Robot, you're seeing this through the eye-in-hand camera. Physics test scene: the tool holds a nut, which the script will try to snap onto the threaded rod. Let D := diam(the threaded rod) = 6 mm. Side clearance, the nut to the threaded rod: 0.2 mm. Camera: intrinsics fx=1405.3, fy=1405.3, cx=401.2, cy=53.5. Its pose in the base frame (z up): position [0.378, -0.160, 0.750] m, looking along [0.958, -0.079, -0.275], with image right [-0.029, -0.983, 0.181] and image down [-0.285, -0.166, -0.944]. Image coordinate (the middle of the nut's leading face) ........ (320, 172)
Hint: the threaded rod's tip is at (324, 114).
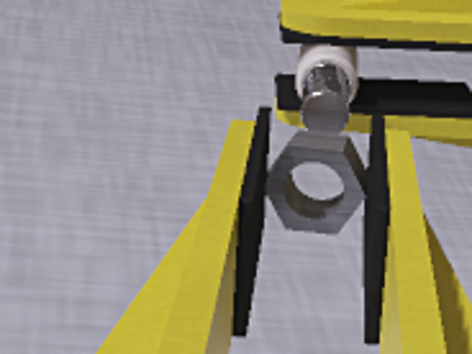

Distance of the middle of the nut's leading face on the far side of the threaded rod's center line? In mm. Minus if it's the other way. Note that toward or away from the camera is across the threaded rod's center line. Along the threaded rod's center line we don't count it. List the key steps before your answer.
Leading end at (320, 172), threaded rod at (324, 114)
Gap along the axis ≈ 15.0 mm
Pushed straight on, it lands at (323, 129)
Its miss has a component of 14.6 px away from the camera
Scale that way ≈ 8.03 px/mm
Offset = 14.6 / 8.03 = 1.8 mm
Answer: +1.8
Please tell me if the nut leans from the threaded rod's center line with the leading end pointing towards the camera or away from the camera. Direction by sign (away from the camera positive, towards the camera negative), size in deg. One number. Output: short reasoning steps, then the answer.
If it were straight, the nut would be seen about 20° from end-on
It's seen about 24° from end-on
Its tail end leans 24 - 20 = 4° away from the camera, so its leading end points towards the camera
Answer: -4
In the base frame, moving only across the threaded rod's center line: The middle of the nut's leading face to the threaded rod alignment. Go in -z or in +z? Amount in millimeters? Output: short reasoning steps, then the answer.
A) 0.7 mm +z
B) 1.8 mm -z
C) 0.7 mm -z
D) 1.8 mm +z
Move right ≈ 0.0 mm, along [0.00, -0.99, 0.11]
Move away from the camera ≈ -1.8 mm, along [-0.03, -0.11, -0.99]
z: 0.0 × 0.11 + -1.8 × -0.99 = 1.8 mm
Answer: D
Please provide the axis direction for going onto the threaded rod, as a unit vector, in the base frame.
[1.00, 0.00, -0.03]
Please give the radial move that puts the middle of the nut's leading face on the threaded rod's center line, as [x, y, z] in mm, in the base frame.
[0.1, 0.2, 1.8]
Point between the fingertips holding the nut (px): (317, 168)
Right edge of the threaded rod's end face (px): (349, 116)
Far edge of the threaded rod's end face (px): (323, 138)
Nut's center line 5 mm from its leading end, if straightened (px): (319, 188)
